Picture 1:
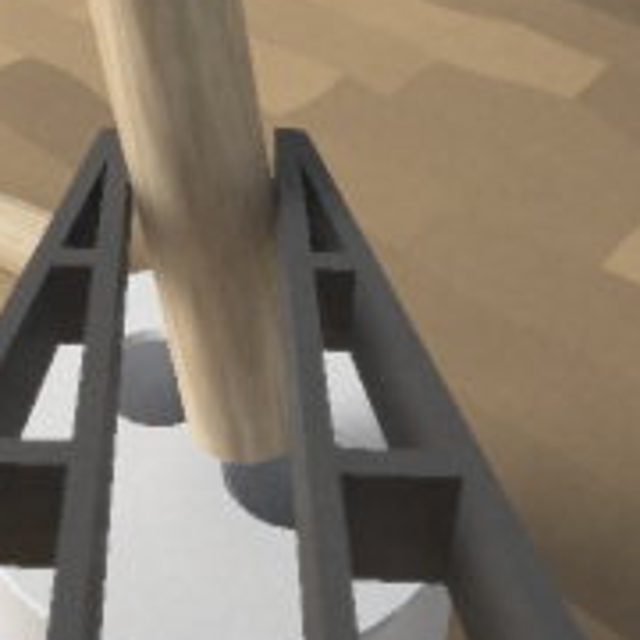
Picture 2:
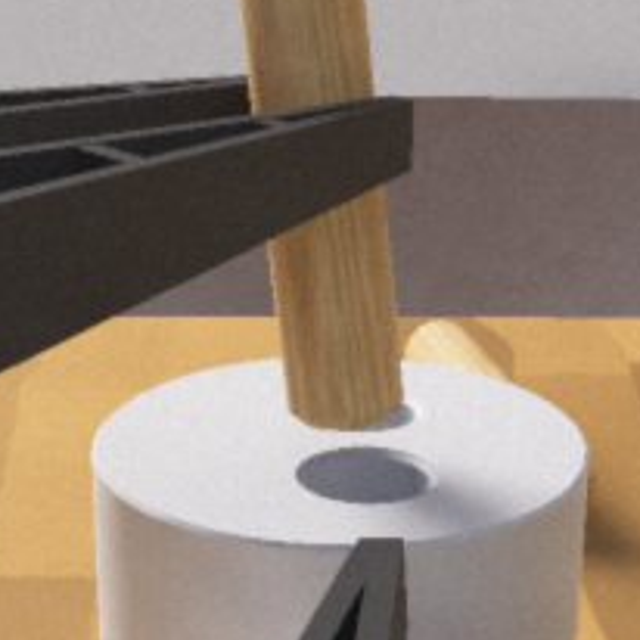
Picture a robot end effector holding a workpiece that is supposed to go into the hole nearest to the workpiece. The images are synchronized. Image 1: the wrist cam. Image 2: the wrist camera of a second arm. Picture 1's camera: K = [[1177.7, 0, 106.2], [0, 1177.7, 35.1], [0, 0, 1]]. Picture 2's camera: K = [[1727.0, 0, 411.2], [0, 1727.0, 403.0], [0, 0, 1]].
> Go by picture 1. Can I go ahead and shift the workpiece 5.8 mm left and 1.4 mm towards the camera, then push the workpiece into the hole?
No. That move goes the wrong way. Swing the workpiece's top 9.1° right, pivoting on its tip. Shift the workpiece 5.8 mm right and 1.4 mm towards the camera. Then guide it straight in.

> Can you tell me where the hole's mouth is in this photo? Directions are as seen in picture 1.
[294, 469]

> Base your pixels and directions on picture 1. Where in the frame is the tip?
[250, 425]

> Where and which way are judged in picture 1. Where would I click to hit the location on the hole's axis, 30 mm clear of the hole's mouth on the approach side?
[305, 288]

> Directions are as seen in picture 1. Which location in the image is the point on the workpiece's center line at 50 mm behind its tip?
[184, 97]

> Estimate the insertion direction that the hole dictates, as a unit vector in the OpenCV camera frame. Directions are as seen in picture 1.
[0.04, 0.87, 0.49]

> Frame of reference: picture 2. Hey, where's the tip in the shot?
[347, 418]

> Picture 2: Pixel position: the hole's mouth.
[367, 474]

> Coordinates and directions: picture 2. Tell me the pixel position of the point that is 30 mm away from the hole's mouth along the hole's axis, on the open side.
[371, 249]

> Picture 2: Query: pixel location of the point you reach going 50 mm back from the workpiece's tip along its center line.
[305, 27]

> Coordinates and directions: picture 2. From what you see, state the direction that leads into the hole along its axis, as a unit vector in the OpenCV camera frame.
[-0.03, 0.93, 0.36]

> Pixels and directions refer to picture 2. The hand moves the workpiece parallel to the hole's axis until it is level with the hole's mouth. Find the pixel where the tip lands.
[346, 457]

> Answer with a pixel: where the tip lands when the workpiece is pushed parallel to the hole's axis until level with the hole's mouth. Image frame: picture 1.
[249, 456]

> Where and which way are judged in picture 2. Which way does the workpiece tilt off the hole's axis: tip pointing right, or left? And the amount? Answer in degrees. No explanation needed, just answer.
Right, 6.7°

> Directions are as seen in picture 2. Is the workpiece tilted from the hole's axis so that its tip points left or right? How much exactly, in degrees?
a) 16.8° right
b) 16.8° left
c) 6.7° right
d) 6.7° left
c
